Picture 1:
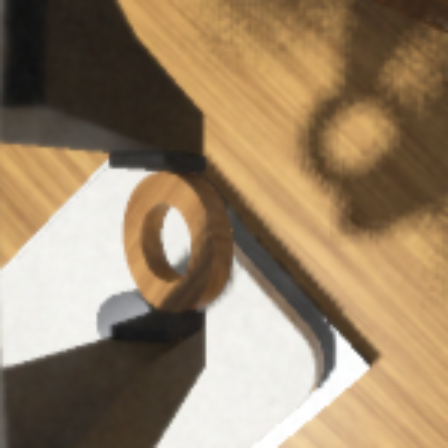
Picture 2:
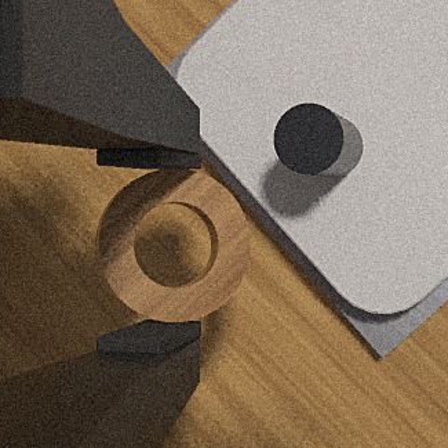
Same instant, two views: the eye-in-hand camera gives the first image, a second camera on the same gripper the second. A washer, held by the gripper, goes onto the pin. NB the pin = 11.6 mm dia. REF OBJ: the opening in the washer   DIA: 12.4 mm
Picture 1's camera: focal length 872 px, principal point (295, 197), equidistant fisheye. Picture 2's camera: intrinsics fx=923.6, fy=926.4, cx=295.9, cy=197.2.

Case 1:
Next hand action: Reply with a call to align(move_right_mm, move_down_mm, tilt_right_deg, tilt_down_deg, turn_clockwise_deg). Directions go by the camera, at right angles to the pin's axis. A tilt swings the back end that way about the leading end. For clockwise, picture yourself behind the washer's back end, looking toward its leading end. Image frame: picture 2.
align(17.8, -16.6, -31, 4, 0)
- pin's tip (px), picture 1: (124, 324)
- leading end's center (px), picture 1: (186, 239)
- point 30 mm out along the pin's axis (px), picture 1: (48, 350)
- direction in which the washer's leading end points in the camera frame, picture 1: [0.67, -0.07, 0.73]
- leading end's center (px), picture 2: (170, 245)
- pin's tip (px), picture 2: (308, 138)
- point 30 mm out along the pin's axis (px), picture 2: (265, 124)
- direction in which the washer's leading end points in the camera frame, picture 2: [-0.33, 0.07, 0.94]
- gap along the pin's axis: 16.2 mm
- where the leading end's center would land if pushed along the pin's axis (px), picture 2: (202, 240)
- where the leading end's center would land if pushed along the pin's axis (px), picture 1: (216, 235)
